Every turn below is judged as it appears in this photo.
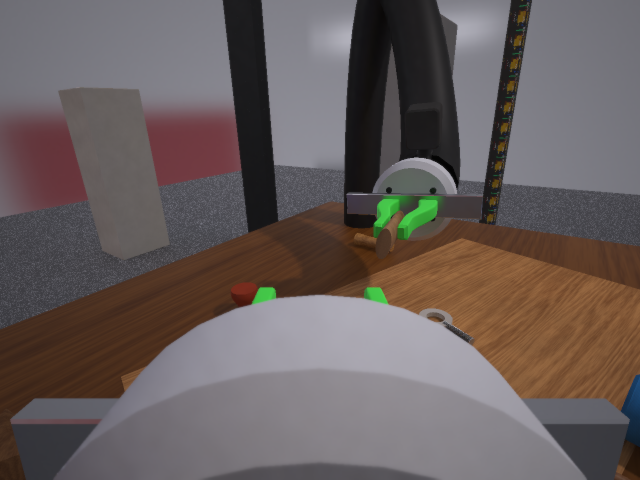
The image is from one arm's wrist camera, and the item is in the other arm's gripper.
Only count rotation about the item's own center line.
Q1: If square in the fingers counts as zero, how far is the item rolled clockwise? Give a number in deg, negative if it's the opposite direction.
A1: 12

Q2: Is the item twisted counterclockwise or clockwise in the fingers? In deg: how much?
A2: Clockwise, 12°
